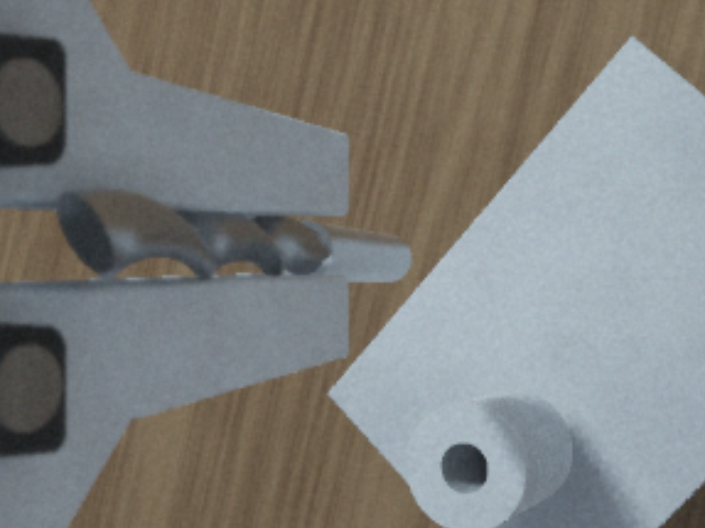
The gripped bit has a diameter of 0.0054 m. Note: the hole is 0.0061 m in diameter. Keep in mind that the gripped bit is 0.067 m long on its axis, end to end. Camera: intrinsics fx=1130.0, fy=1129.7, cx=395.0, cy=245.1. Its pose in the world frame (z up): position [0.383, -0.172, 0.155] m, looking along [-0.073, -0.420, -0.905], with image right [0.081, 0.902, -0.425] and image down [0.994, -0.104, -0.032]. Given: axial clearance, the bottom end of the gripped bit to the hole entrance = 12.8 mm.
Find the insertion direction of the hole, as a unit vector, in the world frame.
[0.00, 0.00, -1.00]
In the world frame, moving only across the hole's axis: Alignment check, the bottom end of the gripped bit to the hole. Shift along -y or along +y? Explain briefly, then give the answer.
Move toward the bottom of the picture ≈ 25.4 mm, along [1.00, 0.09, 0.00]
Move to the far side ≈ 0.5 mm, along [0.09, -1.00, 0.00]
y: 25.4 × 0.09 + 0.5 × -1.0 = 1.8 mm
So: +y
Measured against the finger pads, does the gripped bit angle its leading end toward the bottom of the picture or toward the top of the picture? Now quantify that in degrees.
2 degrees down
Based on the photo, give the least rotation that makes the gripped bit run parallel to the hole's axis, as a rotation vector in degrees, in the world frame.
[11, -1, 0]
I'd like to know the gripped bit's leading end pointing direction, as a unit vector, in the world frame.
[-0.02, -0.18, -0.98]
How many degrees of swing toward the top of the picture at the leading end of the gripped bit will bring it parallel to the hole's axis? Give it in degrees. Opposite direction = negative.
-2
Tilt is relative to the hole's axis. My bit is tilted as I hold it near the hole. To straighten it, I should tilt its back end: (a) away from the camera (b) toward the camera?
a
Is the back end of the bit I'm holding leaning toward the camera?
Yes.
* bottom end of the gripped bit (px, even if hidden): [389, 258]
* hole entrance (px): [464, 468]
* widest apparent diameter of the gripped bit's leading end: 38 px
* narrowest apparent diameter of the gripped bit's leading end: 37 px
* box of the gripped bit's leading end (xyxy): [370, 239, 407, 277]
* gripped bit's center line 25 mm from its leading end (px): [319, 252]
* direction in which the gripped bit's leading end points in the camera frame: [0.25, 0.03, 0.97]
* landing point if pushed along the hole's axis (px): [433, 260]
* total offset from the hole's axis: 25.4 mm
